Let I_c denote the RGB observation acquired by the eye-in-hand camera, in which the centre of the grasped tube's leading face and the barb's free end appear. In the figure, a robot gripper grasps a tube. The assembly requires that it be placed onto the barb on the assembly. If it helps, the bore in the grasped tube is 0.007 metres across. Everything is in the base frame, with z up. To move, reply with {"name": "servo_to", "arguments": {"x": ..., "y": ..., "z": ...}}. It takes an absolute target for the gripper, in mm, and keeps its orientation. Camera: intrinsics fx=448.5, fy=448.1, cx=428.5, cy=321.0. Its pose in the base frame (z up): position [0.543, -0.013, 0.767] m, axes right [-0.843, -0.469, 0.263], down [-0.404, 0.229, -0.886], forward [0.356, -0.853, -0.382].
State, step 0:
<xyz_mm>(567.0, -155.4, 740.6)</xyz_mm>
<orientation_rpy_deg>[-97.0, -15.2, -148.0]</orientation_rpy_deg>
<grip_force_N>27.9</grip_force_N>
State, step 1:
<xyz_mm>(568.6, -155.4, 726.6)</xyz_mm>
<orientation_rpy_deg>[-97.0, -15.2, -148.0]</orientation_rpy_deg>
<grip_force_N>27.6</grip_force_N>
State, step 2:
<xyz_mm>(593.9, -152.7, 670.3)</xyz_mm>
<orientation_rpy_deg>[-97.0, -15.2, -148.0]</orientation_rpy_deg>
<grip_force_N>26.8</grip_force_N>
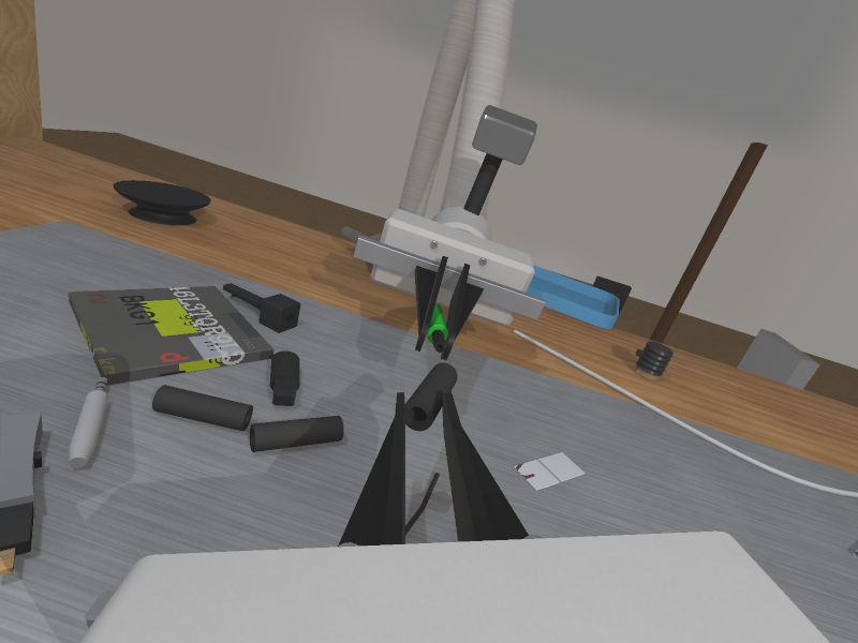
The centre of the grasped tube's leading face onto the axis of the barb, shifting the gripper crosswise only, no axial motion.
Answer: {"name": "servo_to", "arguments": {"x": 595.1, "y": -152.6, "z": 674.2}}

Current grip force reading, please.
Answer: 26.8 N

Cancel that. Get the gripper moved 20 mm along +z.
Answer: {"name": "servo_to", "arguments": {"x": 593.9, "y": -152.7, "z": 690.3}}
